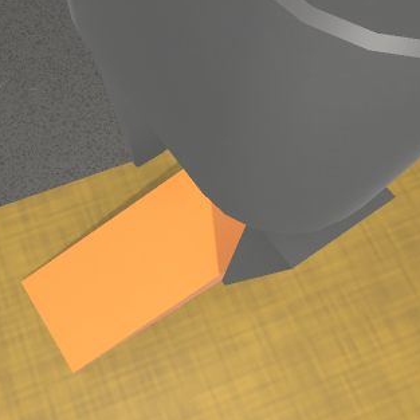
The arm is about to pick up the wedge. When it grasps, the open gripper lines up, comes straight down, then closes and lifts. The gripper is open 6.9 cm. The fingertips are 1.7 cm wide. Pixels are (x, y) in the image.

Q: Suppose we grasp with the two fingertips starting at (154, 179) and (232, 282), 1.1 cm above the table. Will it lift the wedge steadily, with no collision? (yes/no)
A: yes
